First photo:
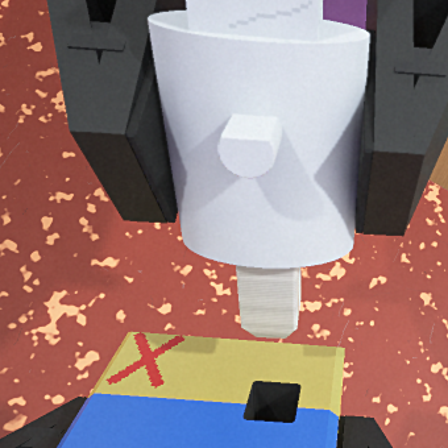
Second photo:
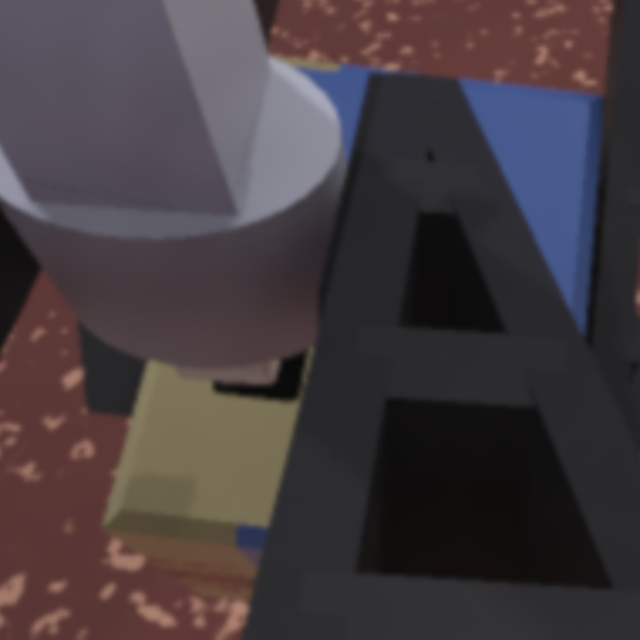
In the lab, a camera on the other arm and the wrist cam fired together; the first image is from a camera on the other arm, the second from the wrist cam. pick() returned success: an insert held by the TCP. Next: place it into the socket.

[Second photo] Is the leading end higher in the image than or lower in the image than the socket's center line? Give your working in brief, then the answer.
Leading end at (240, 340), socket at (265, 349)
Gap along the axis ≈ 10.5 mm
Pushed straight in, it lands at (260, 377)
Its miss has a component of 28.1 px down in the image
Scale that way ≈ 15.88 px/mm
Offset = 28.1 / 15.88 = 1.8 mm
So: Lower

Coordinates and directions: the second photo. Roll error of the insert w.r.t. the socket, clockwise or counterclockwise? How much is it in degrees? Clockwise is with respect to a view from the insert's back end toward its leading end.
Counterclockwise, 3°

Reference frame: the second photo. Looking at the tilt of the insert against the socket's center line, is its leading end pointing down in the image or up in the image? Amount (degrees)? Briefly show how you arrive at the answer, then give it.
Leading end at (240, 340)
30 mm back along its center line: (163, 150)
If it were straight, that would be at (157, 180)
The difference has a component of 31.1 px up in the image
At about 22.08 px/mm, that's 31.1 / 22.08 = 1.4 mm
Its back end leans asin(1.4 / 30) = 3° that way, so its leading end points down in the image
So: Down, 3°
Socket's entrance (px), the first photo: (273, 401)
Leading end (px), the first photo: (272, 326)
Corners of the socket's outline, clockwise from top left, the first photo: (253, 380), (301, 383), (294, 423), (241, 419)
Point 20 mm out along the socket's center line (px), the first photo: (268, 266)
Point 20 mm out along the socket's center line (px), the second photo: (226, 267)
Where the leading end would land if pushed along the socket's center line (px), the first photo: (275, 390)

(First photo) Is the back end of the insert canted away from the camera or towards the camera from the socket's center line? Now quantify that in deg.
Towards, 3°
